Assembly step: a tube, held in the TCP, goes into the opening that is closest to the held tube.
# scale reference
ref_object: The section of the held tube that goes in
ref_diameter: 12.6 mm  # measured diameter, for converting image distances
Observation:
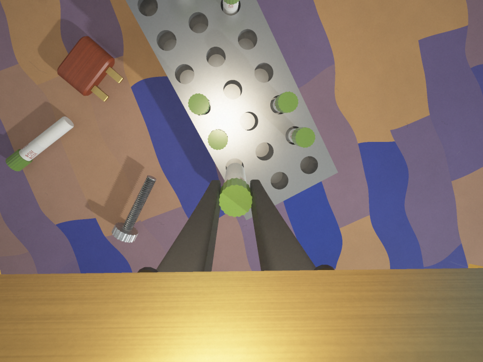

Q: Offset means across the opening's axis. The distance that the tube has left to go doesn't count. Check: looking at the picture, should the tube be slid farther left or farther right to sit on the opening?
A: Farther right
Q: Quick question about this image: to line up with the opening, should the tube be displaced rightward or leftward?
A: It should be displaced rightward.
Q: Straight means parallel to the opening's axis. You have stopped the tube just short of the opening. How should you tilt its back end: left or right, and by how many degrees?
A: Right, 1.8°
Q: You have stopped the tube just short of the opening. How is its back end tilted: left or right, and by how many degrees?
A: Left, 1.8°
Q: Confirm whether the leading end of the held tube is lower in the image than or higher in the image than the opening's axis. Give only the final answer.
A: Higher
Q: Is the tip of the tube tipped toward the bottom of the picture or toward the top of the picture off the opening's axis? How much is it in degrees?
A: 2.6 deg up
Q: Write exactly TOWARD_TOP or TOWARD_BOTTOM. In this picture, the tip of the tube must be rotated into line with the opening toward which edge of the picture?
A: TOWARD_BOTTOM
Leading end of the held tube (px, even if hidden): (235, 171)
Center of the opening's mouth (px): (234, 167)
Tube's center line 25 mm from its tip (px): (235, 179)
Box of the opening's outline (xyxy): [225, 158, 243, 176]
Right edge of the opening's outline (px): (243, 167)
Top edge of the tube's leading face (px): (235, 163)
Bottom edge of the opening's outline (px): (234, 176)
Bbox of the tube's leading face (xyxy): [227, 163, 243, 179]
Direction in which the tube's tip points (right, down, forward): [-0.01, -0.23, 0.97]
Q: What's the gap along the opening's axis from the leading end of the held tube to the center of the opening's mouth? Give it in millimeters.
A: Can't tell exactly when looking along the axis: probably 60 to 90 mm. A side view would settle it.
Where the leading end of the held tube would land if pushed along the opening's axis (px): (232, 159)
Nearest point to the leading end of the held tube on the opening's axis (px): (238, 182)
